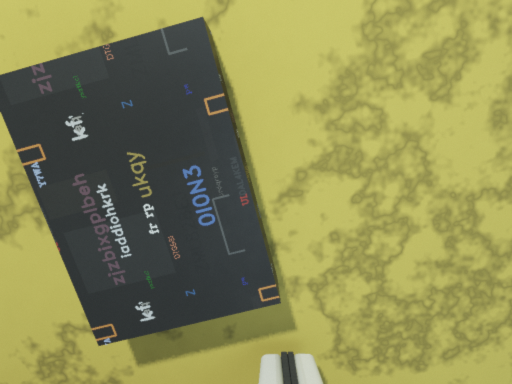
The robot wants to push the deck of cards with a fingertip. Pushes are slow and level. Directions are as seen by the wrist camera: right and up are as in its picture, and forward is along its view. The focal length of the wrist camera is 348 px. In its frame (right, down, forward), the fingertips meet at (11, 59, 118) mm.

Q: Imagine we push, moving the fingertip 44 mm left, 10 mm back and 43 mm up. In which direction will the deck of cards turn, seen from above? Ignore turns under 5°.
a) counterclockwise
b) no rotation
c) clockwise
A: c
